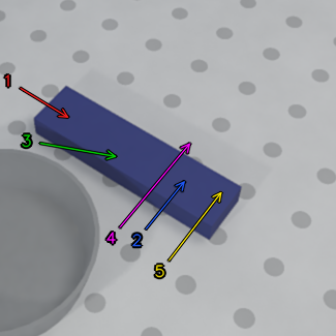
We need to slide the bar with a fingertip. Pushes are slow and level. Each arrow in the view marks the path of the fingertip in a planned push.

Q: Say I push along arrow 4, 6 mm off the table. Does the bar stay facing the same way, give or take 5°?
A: No
